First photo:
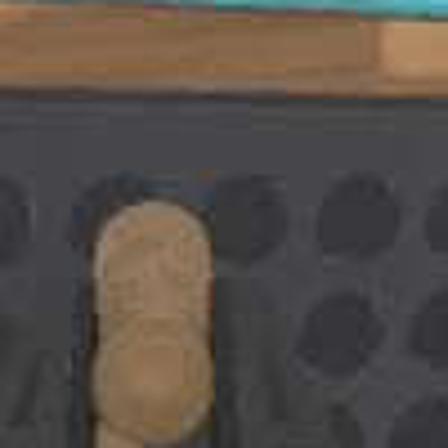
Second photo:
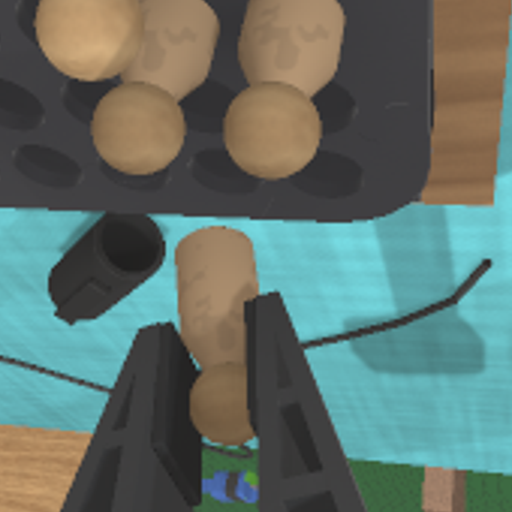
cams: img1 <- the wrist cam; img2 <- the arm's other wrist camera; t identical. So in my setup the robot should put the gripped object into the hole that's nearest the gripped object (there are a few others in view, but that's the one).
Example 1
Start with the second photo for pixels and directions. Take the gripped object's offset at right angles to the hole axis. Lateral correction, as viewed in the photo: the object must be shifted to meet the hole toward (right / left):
Left
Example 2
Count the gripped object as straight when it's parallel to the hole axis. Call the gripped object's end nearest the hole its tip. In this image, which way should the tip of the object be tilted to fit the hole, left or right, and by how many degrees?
Right, 15 degrees
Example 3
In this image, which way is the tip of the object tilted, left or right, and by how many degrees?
Left, 15 degrees
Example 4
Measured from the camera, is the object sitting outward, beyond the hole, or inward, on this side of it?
Outward
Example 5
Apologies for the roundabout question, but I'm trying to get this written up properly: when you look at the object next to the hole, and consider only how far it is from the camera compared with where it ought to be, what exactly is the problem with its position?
It's too far from the camera
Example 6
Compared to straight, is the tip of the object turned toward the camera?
No
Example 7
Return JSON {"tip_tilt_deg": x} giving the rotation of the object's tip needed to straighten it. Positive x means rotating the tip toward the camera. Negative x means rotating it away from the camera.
{"tip_tilt_deg": 11}
